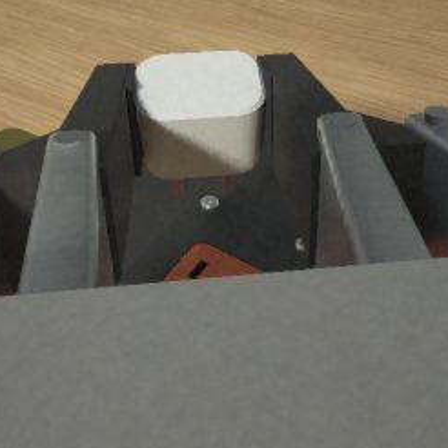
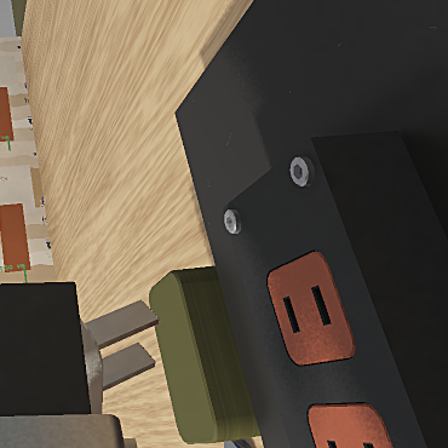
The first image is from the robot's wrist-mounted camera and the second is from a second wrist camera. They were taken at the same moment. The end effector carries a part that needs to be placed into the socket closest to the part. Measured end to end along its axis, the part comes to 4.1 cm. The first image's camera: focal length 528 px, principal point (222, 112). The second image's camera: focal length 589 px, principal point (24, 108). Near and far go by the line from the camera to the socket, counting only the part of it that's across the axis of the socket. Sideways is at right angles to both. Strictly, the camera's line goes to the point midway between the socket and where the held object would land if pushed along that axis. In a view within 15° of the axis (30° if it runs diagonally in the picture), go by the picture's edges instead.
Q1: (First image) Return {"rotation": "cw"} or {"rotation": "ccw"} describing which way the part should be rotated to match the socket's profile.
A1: {"rotation": "cw"}
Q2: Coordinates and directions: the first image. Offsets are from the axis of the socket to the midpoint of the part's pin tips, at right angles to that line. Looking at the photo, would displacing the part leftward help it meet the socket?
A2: No
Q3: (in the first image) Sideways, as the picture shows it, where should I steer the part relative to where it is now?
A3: Further right
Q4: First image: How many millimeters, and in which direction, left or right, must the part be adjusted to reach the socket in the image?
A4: 4.0 mm, right
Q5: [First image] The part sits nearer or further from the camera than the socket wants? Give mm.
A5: Further, 2.2 mm.
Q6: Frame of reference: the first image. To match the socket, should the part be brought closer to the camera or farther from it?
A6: Closer
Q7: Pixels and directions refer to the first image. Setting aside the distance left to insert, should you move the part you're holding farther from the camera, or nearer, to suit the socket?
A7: Nearer
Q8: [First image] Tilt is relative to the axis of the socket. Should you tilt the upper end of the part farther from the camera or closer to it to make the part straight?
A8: farther
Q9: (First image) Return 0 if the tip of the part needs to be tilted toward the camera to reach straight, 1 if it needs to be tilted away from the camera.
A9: 0
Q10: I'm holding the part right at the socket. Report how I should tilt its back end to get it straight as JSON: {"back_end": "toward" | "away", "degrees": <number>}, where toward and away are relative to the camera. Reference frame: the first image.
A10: {"back_end": "away", "degrees": 17}
